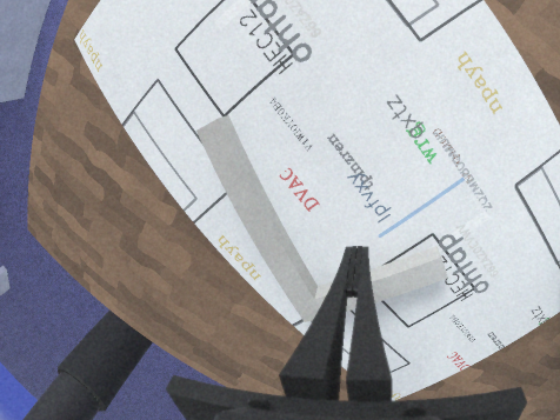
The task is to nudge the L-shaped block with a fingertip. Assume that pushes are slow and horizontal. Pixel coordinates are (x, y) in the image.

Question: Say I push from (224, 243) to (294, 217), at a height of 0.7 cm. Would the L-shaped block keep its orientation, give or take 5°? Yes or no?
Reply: No

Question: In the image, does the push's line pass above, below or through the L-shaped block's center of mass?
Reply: Above it

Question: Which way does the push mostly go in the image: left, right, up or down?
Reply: right
